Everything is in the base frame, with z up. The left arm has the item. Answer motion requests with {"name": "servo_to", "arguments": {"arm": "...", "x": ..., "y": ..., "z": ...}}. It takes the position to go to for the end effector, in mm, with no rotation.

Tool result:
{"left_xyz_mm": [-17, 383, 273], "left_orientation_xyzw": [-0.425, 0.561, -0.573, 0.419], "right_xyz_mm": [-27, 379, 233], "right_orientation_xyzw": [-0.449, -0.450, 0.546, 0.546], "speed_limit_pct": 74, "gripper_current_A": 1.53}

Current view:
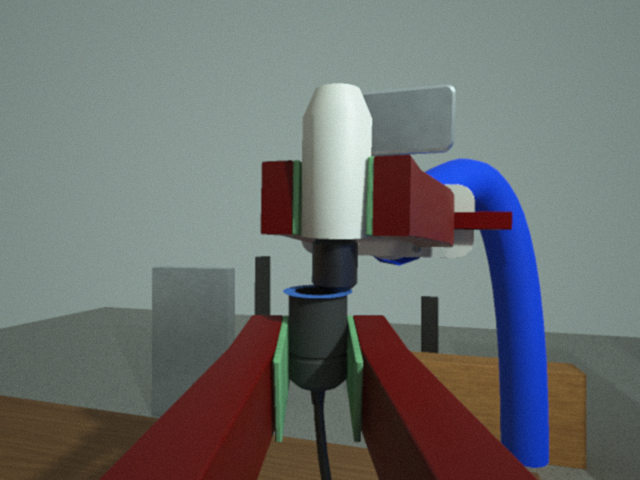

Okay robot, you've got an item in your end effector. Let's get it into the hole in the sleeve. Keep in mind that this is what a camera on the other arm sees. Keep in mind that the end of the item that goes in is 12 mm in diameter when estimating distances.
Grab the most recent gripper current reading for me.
1.53 A
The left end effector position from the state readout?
[-17, 383, 273]
